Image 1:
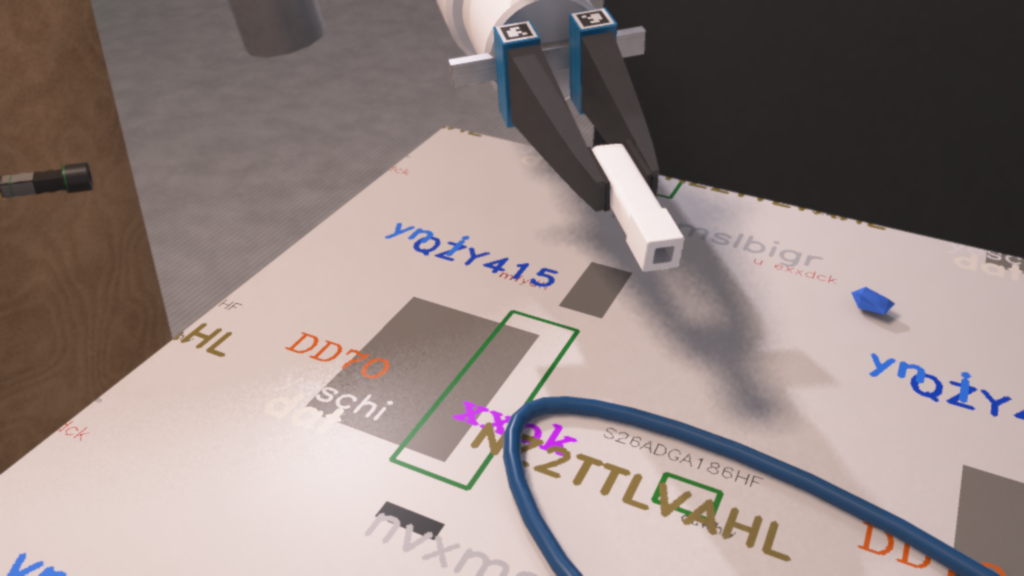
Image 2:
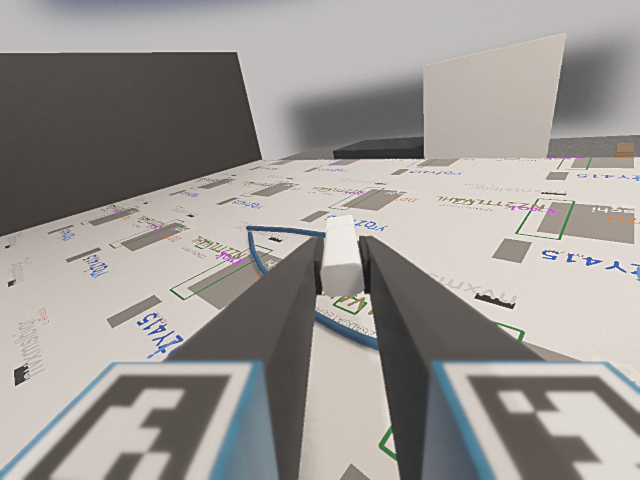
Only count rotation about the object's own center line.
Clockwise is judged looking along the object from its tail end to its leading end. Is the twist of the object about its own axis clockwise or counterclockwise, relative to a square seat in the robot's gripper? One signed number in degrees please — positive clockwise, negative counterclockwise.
-6
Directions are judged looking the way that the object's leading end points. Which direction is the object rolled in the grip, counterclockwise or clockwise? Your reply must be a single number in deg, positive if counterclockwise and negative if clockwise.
6
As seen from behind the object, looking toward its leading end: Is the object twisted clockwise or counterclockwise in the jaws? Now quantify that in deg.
counterclockwise, 6 degrees
